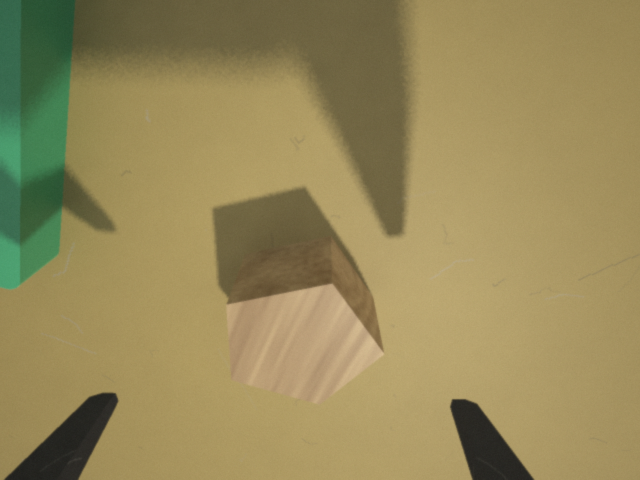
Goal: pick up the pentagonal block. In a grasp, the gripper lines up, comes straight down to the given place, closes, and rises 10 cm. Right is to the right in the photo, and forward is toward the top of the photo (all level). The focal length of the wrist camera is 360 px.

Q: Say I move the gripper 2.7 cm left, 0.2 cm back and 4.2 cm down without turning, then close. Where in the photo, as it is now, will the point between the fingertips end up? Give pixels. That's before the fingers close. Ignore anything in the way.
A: (227, 310)

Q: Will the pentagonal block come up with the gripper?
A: No.

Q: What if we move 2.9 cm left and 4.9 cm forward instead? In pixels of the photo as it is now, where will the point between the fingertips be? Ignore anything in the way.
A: (146, 254)
